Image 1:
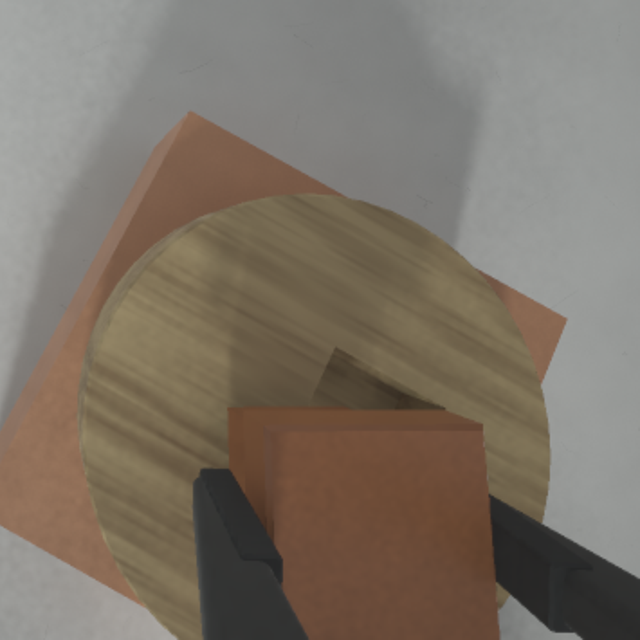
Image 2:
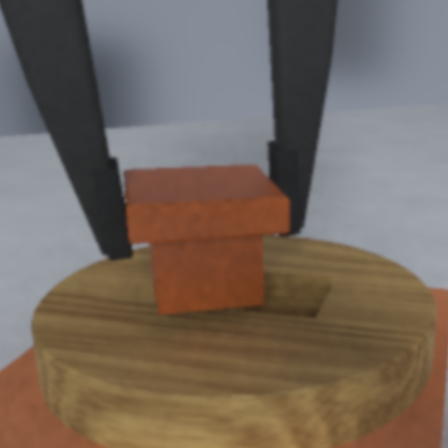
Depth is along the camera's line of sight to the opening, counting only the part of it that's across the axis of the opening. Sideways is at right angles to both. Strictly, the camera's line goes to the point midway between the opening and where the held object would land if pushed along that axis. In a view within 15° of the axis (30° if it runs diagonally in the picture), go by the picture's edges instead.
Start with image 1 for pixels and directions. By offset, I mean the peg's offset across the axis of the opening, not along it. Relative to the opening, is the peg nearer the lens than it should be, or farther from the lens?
Nearer

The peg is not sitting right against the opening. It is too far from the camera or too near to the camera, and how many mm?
Too near to the camera, by 18.9 mm.

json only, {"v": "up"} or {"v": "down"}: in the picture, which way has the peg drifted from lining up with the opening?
{"v": "down"}

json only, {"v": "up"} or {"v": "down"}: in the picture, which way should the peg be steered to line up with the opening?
{"v": "up"}

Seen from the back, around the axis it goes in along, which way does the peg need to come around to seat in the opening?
Clockwise
